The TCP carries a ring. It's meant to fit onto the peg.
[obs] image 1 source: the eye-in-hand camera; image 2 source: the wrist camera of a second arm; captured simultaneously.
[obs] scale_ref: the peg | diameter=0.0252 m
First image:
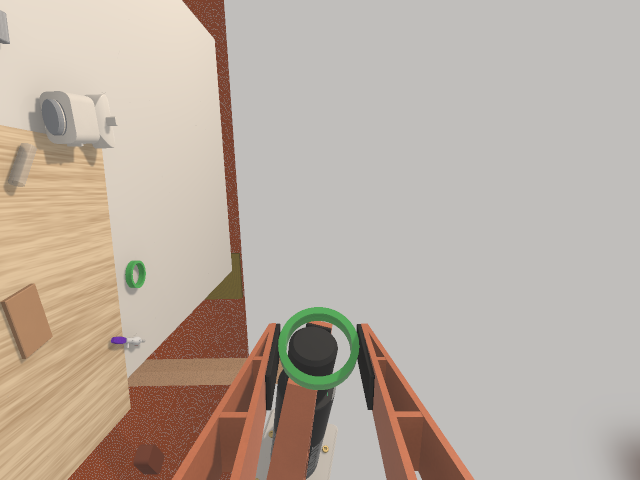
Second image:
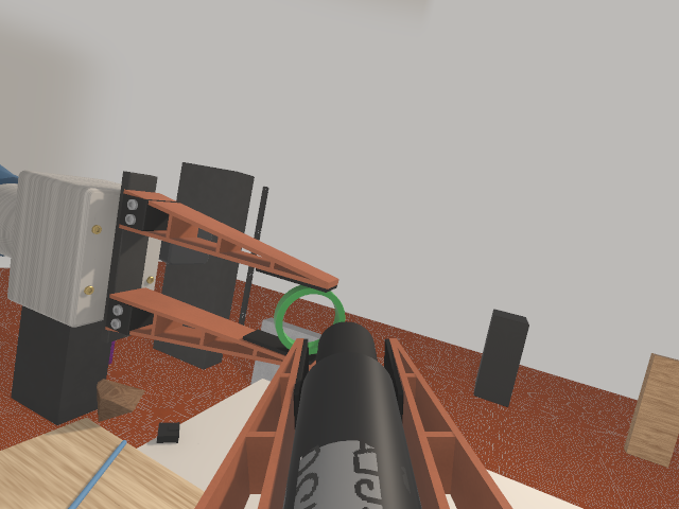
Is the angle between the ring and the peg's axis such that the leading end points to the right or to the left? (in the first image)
Right

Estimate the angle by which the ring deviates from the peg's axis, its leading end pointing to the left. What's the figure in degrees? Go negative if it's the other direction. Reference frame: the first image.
-3

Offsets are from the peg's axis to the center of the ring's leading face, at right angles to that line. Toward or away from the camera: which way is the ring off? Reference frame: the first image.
Toward the camera

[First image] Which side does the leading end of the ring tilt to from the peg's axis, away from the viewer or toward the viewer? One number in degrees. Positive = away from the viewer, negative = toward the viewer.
16

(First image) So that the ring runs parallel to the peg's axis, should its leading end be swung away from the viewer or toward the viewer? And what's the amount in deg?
Toward, 16 deg

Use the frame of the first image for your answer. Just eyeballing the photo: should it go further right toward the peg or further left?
It should go further left.

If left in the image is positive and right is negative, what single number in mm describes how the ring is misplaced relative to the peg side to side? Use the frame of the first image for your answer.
-2.7 mm
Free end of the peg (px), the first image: (314, 343)
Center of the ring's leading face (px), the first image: (318, 350)
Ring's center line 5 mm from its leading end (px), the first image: (318, 345)
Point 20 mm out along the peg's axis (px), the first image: (318, 315)
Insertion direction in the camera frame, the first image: [-0.12, 0.81, 0.57]
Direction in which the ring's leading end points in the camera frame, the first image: [-0.02, 0.63, 0.77]
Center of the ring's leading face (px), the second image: (311, 321)
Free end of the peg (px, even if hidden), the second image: (346, 345)
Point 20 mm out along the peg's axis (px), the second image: (345, 326)
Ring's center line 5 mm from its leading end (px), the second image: (309, 318)
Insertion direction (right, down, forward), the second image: [0.00, 0.25, -0.97]
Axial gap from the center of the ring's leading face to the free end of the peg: 0.0164 m
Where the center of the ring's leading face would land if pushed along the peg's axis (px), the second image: (308, 337)
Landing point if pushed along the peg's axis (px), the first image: (314, 372)

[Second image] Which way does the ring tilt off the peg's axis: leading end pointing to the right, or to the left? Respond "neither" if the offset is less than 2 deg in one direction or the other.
Right

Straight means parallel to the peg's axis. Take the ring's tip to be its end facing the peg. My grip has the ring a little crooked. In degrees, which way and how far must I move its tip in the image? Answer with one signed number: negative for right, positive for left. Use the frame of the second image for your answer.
16°

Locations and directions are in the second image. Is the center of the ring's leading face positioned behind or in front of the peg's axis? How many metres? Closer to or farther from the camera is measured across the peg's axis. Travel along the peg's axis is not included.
In front, 0.0028 m

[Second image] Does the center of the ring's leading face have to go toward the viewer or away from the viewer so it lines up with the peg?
Away
